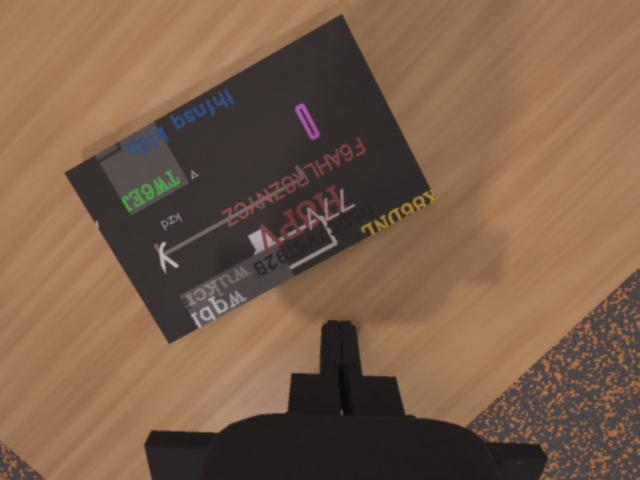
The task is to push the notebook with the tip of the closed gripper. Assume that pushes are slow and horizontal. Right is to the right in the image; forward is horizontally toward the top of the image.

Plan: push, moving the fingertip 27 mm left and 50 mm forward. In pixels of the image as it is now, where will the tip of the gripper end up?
(278, 236)

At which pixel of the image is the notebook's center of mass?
(254, 187)

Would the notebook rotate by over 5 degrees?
No

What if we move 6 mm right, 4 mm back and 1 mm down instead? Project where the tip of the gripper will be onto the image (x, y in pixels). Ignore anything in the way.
(349, 349)
